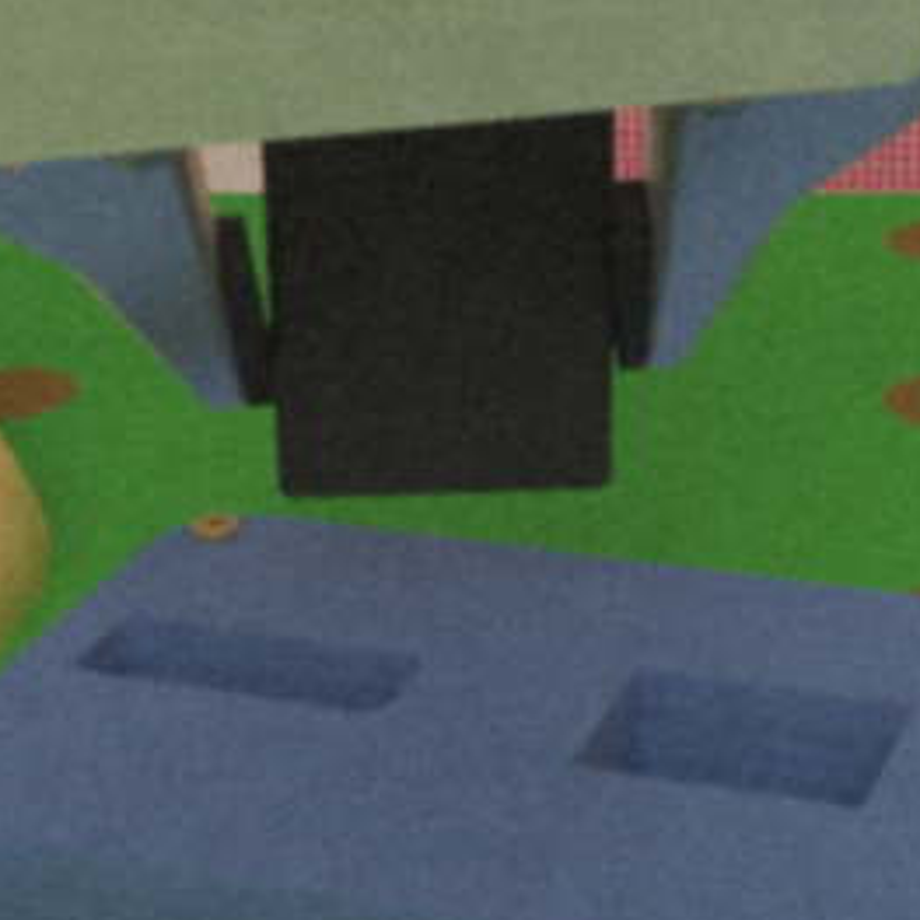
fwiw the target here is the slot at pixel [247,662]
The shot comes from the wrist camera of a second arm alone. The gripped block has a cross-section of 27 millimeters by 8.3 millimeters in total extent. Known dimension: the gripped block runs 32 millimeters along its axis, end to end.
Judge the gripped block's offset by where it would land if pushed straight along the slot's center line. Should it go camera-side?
No.

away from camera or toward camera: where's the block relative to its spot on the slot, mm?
toward camera, 3 mm

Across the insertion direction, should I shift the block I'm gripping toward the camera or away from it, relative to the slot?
I should shift it away from the camera.

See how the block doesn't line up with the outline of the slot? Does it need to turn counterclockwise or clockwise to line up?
clockwise

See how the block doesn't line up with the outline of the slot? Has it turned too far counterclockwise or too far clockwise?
counterclockwise

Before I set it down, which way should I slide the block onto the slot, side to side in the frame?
Left

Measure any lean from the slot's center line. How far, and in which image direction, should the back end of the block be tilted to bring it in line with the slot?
2° to the left
